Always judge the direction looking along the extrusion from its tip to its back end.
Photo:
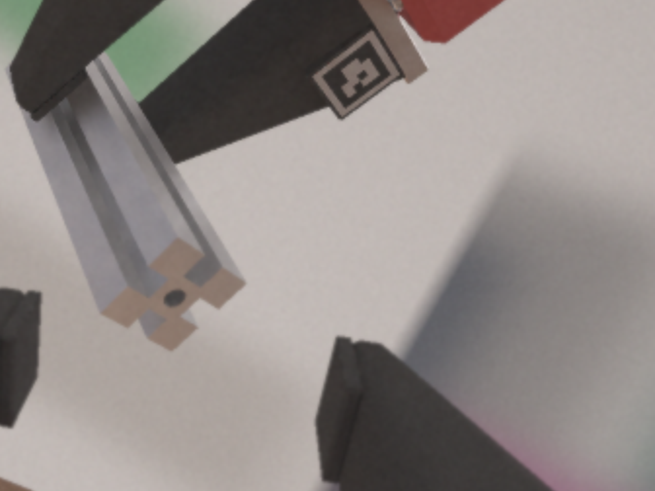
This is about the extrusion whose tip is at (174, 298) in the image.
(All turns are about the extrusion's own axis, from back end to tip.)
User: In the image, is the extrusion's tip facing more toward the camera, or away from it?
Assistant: Toward

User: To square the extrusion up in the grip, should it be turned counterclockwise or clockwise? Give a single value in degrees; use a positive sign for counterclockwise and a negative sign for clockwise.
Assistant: -5.5
